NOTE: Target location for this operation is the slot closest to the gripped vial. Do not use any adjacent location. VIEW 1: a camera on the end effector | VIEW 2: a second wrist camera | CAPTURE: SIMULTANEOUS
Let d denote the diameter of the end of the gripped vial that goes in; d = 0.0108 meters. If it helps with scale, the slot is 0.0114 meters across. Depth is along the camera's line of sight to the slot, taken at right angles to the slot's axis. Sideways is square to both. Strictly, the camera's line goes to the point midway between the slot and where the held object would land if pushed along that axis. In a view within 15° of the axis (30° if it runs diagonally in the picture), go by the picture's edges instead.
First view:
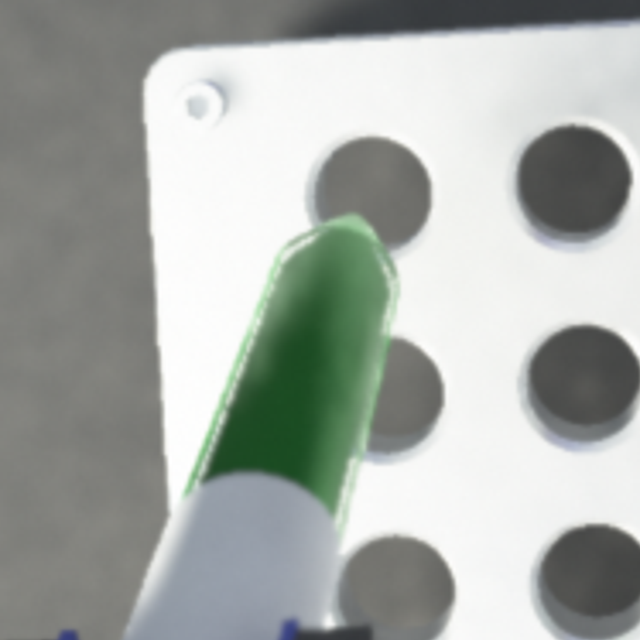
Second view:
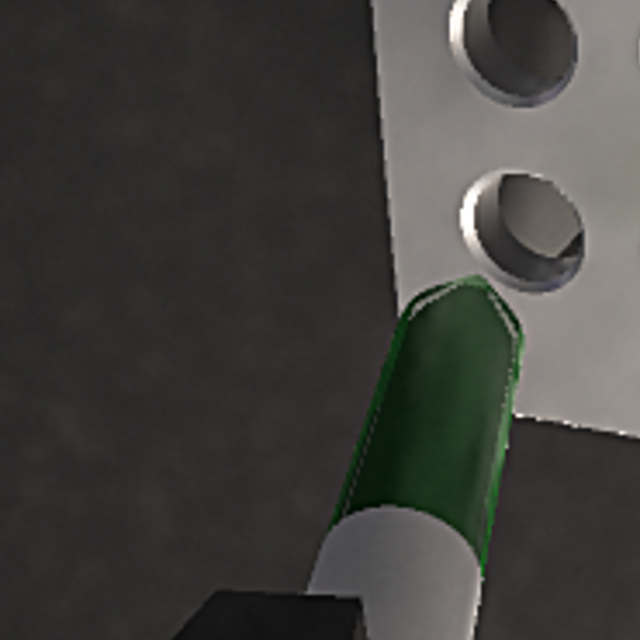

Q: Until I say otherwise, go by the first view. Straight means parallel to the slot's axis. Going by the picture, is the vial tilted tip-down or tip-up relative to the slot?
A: tip-up

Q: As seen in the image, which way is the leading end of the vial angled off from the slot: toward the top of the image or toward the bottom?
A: top

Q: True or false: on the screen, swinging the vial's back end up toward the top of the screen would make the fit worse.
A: False

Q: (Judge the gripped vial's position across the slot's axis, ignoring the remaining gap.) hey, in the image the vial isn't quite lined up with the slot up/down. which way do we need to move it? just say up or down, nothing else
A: up
